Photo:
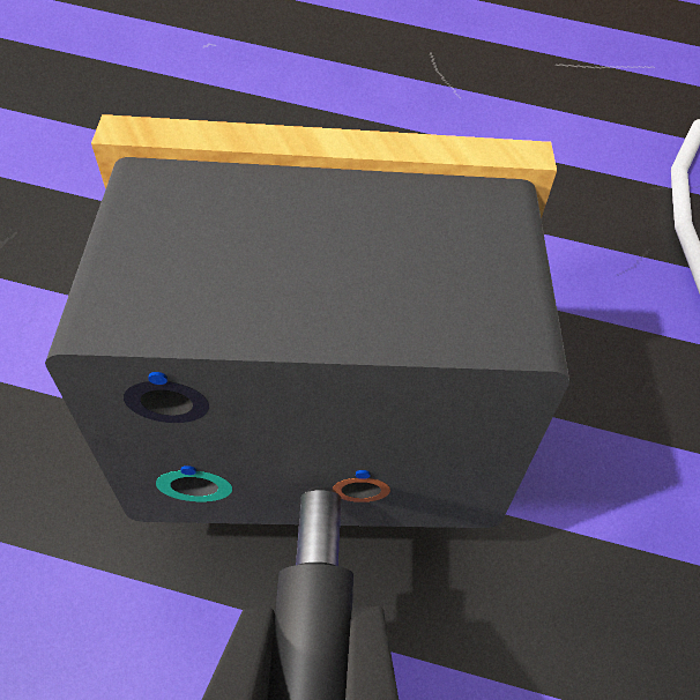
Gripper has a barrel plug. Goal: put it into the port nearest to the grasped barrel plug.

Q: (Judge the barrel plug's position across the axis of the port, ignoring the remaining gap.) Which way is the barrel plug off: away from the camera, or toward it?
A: toward
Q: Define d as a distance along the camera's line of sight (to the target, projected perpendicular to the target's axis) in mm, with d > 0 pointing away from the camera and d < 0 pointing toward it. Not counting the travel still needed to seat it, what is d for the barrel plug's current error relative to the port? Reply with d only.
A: -2.9
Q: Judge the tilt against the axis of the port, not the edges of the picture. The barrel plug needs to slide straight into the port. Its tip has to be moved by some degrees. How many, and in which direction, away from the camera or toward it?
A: 3 degrees, away from the camera.
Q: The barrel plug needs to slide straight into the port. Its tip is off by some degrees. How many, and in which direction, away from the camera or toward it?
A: 3 degrees, toward the camera.
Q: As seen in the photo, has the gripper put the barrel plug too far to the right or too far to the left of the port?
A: It has put it too far to the left.
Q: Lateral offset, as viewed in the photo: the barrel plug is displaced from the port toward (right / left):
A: Left
